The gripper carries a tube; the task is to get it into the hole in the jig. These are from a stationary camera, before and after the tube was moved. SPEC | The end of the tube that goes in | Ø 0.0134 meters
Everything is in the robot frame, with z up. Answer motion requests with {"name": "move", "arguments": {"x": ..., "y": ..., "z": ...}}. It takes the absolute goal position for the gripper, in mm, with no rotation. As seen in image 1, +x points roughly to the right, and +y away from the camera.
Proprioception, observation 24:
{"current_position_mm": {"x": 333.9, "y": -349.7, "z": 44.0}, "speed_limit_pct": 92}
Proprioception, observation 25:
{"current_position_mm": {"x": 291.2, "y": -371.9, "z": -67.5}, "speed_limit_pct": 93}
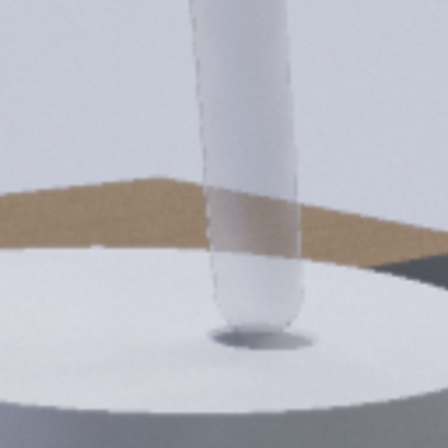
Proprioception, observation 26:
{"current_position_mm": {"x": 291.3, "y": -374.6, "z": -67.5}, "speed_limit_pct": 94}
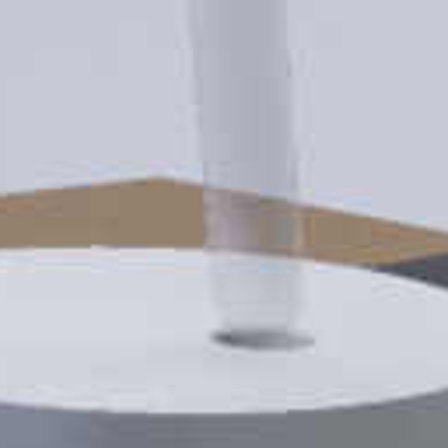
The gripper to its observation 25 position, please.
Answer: {"name": "move", "arguments": {"x": 291.2, "y": -371.9, "z": -67.5}}
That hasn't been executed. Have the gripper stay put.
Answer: {"name": "move", "arguments": {"x": 291.3, "y": -374.6, "z": -67.5}}
